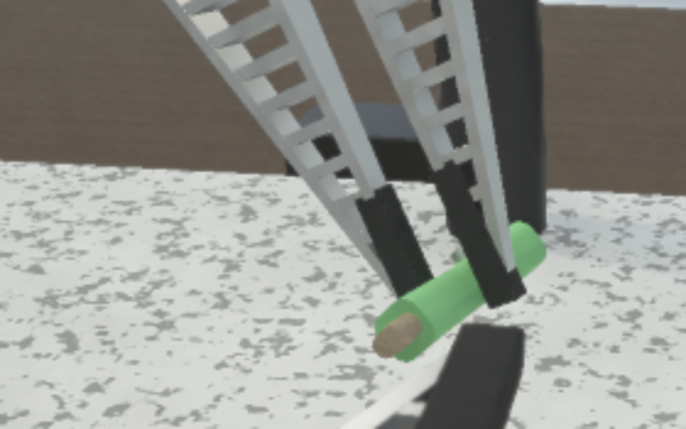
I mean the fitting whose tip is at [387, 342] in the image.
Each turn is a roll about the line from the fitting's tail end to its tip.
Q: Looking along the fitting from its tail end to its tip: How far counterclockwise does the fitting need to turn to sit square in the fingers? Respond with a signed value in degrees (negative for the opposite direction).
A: 18.4
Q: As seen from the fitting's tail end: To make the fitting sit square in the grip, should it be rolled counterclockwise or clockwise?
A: counterclockwise
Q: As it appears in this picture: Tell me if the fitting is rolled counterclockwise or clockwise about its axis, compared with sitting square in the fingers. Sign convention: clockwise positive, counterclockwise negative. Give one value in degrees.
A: -18.4
